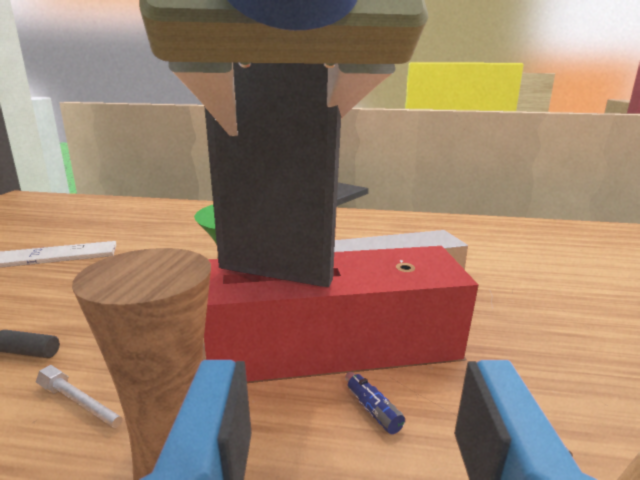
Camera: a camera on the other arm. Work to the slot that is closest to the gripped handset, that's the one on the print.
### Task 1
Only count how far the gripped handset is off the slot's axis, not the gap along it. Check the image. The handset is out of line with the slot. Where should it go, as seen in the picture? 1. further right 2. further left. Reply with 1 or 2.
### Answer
1
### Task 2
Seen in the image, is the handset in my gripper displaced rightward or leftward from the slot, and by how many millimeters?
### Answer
Leftward, 4.5 mm
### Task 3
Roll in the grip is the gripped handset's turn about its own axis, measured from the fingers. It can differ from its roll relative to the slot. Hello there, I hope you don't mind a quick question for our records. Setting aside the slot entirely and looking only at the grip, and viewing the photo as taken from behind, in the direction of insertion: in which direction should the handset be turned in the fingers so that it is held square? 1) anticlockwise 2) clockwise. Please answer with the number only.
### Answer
1
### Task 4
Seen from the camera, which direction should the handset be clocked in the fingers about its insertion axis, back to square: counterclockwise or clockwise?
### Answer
counterclockwise
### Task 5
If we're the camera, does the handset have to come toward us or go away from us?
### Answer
away from us
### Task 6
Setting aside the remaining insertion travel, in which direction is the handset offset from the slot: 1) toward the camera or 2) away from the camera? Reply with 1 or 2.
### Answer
1
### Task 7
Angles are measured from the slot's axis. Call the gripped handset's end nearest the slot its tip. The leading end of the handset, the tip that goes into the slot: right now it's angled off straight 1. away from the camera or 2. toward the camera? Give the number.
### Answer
1
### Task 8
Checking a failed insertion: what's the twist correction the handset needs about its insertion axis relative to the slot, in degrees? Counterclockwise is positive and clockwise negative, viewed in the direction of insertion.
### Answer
25°
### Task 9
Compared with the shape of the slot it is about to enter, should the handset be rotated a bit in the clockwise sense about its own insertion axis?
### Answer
No
